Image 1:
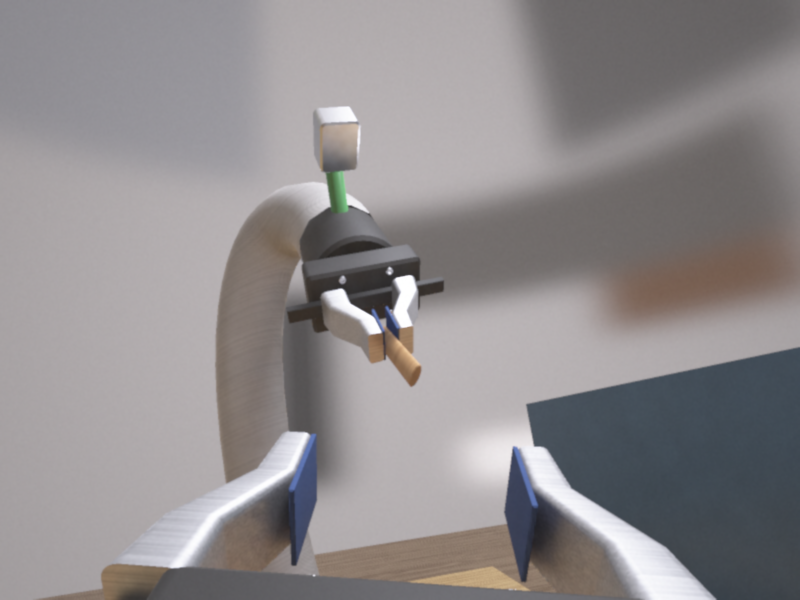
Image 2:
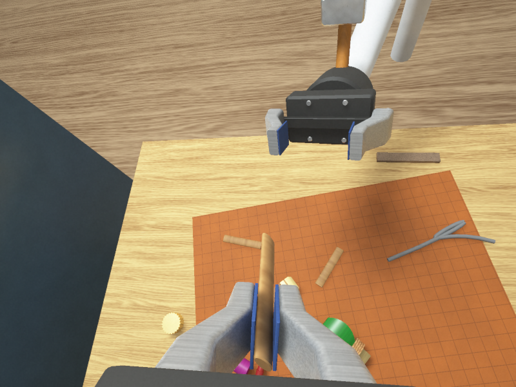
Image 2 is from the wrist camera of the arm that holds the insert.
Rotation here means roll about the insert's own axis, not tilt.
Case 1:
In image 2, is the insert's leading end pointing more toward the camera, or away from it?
Away
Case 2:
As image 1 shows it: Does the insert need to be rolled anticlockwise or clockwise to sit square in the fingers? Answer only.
Anticlockwise
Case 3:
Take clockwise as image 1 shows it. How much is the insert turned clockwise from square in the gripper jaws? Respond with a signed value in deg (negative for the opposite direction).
30.0
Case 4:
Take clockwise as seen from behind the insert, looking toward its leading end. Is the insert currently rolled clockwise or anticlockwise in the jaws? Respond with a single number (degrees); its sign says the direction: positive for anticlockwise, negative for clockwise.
30.0
